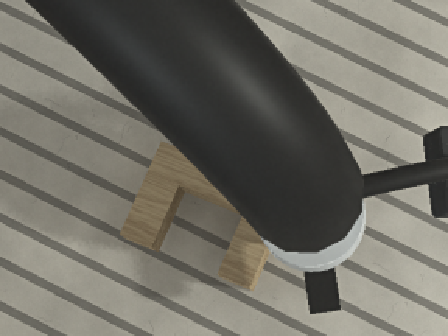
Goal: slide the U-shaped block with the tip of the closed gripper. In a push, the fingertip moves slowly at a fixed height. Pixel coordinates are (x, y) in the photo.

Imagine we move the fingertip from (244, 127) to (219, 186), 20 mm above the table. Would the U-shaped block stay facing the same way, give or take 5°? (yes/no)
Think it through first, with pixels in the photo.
In the photo, it goes mostly down.
The center of mass is at (210, 208).
The push's line passes through the center of mass.
Pushing down, through the center of mass, slides it with almost no turn.
Answer: yes
